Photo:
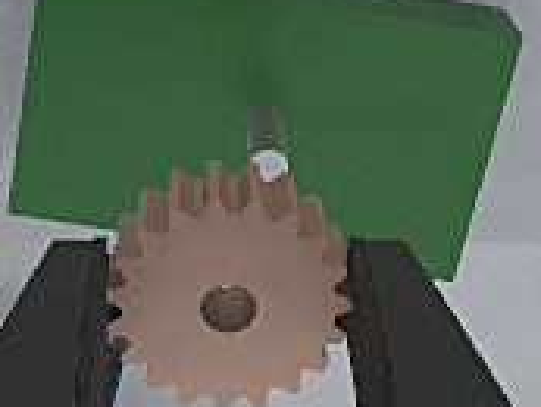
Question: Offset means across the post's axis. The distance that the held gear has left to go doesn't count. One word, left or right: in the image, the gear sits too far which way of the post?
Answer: left
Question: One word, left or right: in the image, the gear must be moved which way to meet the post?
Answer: right
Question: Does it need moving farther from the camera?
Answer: Yes.
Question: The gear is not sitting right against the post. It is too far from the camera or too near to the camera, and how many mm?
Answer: Too near to the camera, by 7 mm.
